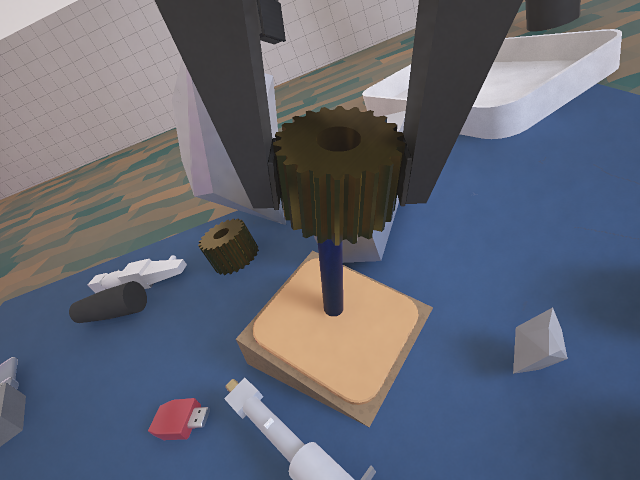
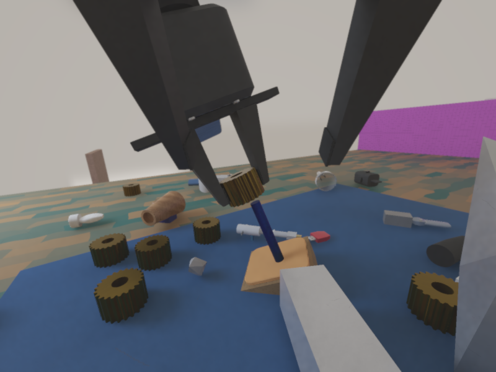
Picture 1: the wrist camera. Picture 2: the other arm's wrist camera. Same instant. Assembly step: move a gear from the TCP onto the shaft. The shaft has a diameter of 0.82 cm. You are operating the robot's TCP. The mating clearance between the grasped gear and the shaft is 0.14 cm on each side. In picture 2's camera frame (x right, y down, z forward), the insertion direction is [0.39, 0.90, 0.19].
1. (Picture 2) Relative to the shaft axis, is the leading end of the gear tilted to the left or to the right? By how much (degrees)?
1° right
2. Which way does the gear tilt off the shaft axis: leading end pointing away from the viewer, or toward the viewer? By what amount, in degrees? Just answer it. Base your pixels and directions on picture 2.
0°
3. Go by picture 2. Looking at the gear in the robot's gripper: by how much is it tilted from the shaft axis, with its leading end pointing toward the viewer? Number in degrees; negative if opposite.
0
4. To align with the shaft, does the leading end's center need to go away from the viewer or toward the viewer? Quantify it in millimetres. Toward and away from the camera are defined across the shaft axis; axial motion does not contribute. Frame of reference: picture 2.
3.2 mm toward
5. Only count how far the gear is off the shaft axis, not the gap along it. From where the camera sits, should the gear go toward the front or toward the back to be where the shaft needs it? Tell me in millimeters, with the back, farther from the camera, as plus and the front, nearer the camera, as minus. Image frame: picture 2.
-3.2 mm
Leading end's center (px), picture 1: [338, 203]
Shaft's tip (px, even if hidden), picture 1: [327, 207]
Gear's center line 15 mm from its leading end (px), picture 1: [338, 159]
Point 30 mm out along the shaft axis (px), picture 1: [322, 115]
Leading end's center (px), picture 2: [247, 197]
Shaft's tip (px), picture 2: [254, 202]
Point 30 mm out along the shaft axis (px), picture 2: [240, 168]
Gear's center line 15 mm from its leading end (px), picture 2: [239, 181]
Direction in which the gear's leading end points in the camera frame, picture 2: [0.41, 0.89, 0.20]
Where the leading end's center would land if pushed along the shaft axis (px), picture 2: [249, 203]
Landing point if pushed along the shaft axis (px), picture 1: [338, 217]
